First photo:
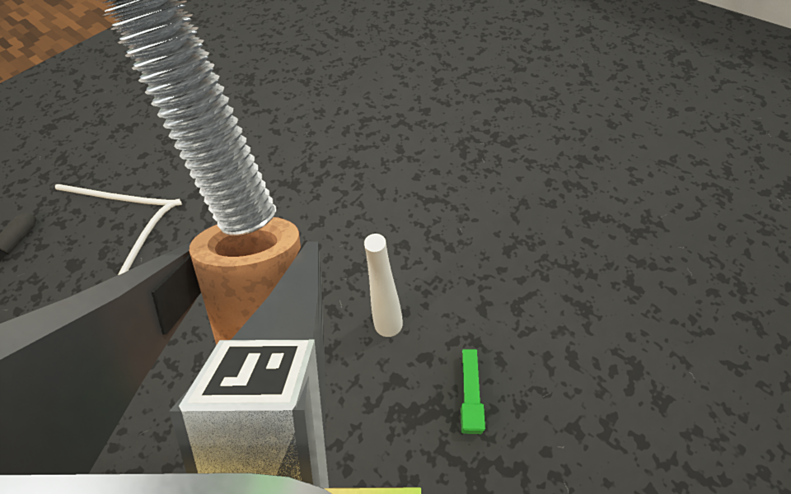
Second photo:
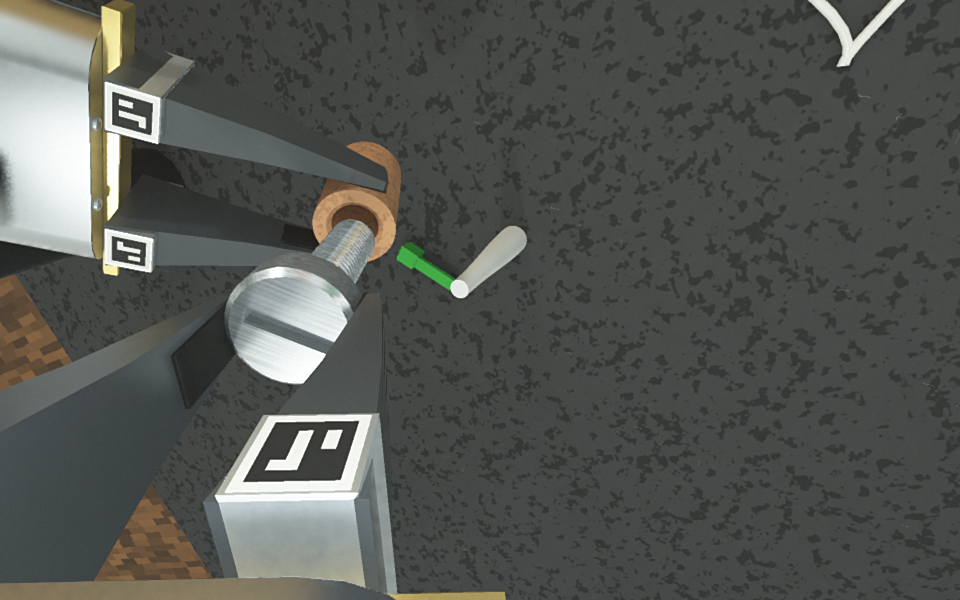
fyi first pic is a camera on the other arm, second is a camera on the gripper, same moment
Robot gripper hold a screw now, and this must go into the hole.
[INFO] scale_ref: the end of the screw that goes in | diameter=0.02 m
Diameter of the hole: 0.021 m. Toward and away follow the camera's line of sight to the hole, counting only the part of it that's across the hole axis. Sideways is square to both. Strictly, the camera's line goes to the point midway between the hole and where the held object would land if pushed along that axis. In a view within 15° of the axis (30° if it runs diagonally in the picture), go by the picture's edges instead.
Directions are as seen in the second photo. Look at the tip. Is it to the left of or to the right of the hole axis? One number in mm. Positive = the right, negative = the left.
+0.6
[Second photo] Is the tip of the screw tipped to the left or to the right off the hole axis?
right
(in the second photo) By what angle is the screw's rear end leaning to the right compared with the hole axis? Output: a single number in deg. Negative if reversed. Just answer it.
-7
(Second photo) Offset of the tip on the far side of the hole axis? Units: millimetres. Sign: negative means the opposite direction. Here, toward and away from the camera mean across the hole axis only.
+2.3
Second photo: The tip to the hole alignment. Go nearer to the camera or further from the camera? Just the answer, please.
nearer
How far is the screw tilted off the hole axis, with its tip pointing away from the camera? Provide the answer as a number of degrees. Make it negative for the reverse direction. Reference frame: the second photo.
+11
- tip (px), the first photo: (249, 219)
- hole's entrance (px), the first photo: (245, 238)
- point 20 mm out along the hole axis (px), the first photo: (234, 185)
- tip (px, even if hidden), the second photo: (353, 240)
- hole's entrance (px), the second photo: (354, 227)
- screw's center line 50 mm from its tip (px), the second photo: (324, 281)
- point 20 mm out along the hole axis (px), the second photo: (349, 250)
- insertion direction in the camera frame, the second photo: [-0.08, -0.59, 0.80]
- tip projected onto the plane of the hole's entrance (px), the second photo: (355, 232)
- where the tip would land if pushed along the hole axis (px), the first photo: (252, 237)
